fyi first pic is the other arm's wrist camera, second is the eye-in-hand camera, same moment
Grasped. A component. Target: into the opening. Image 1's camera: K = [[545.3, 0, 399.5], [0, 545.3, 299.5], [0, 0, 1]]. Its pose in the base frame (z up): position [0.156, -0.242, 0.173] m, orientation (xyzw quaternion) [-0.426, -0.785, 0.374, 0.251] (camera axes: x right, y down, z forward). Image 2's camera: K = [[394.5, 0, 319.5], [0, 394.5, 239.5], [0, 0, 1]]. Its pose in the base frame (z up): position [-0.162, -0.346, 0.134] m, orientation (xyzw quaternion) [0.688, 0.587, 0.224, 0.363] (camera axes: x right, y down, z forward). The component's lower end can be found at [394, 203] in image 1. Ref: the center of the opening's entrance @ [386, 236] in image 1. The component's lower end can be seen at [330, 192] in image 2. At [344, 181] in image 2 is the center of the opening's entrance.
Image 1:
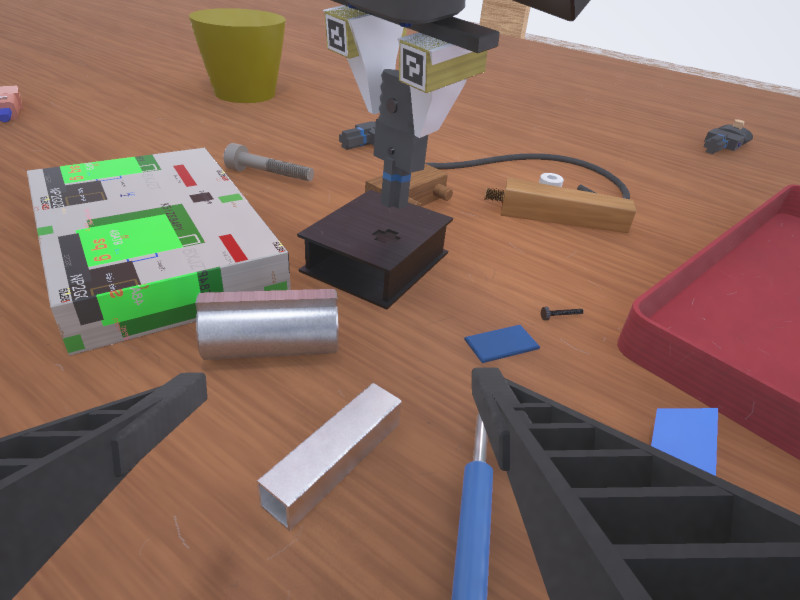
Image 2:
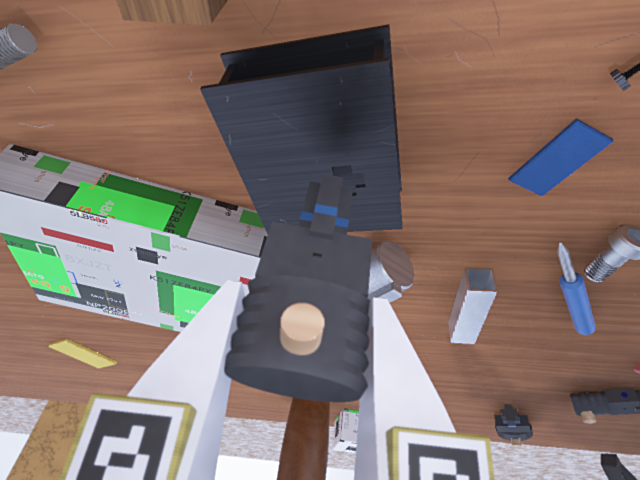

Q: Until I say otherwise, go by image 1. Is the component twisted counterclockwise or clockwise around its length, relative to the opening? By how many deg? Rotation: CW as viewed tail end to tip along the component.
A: Clockwise, 17 degrees

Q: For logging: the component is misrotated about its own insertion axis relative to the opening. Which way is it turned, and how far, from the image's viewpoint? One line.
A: clockwise 17 degrees

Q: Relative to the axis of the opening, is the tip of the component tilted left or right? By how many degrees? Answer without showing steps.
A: Left, 1 degree

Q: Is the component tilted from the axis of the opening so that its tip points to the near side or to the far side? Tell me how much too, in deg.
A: Near side, 4 degrees

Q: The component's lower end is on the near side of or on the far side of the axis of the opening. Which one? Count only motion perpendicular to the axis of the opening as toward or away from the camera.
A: Far side

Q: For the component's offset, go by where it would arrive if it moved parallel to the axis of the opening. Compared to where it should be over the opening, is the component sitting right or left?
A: right

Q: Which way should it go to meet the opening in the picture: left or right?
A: Left

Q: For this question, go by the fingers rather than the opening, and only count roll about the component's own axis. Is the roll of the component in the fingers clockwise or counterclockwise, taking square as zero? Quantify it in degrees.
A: 0 degrees

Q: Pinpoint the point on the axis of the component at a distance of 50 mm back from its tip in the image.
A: [403, 108]

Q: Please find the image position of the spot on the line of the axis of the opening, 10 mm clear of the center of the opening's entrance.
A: [387, 219]

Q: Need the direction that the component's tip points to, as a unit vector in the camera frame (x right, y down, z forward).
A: [-0.10, 0.83, 0.54]

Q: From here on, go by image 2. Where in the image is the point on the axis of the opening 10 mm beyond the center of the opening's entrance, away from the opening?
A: [342, 200]

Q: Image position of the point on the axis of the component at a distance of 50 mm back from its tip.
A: [304, 324]

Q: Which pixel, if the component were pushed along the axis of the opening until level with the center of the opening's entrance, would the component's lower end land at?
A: [334, 162]

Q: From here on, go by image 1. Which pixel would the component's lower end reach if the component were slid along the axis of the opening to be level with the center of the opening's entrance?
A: [392, 228]

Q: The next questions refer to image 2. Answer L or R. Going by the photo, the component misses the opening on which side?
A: L

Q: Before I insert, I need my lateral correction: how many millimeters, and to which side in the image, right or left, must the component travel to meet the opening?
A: 4.4 mm, right

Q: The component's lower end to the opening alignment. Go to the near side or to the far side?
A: Far side
